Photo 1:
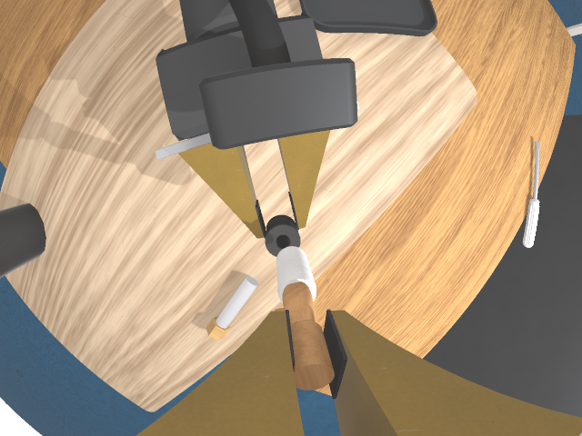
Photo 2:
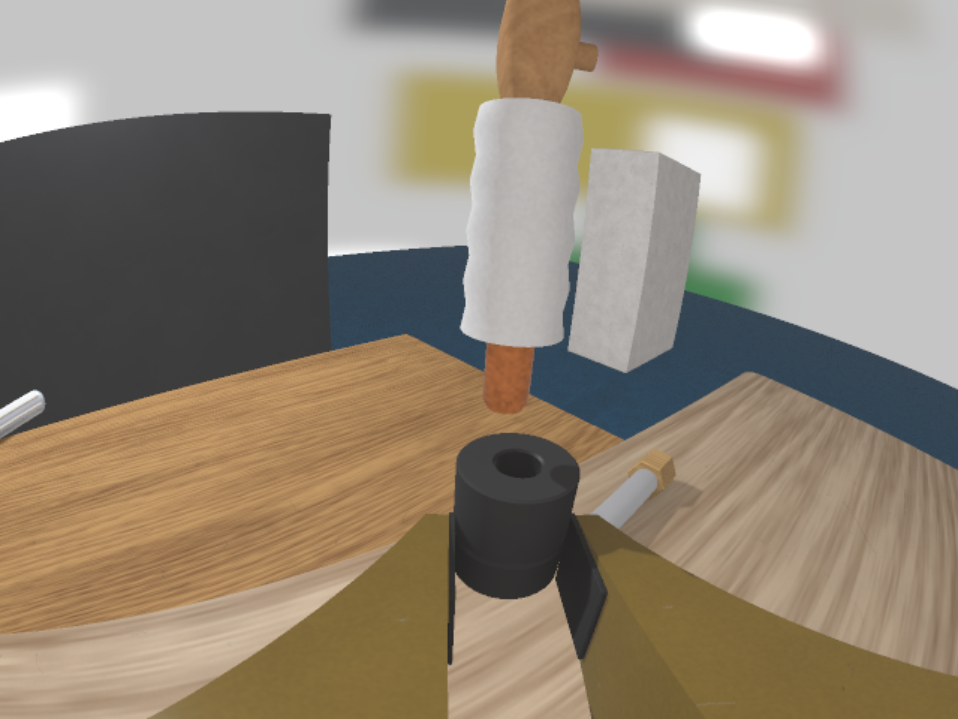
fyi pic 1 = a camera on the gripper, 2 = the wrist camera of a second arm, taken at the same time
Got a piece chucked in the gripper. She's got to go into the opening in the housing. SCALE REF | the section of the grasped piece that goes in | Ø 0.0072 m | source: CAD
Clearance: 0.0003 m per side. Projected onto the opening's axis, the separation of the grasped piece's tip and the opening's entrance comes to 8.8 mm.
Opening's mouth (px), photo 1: (282, 241)
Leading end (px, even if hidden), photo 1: (290, 251)
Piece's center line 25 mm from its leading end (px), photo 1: (293, 272)
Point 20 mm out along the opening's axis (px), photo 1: (284, 255)
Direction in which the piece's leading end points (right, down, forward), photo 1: [-0.07, -0.26, 0.96]
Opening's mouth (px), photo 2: (519, 462)
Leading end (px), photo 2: (504, 405)
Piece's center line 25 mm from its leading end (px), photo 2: (520, 244)
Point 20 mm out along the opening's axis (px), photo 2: (533, 344)
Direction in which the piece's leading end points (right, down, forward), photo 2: [-0.07, 0.94, 0.34]
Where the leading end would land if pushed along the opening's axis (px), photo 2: (499, 452)
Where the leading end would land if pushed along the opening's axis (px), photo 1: (289, 245)

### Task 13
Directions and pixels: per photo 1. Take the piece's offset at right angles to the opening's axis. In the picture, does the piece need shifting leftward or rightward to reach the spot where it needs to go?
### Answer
It needs shifting leftward.

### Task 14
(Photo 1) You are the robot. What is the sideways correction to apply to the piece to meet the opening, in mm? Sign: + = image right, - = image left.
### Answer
-3 mm

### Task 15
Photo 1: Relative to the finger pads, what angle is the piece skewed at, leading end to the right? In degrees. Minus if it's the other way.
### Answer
0

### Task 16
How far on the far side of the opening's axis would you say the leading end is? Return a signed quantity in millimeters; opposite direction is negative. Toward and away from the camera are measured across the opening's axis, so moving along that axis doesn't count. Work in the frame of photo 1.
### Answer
3

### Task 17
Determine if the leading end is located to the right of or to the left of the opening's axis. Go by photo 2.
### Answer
Left

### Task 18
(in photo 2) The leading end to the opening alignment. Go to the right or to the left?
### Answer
Right
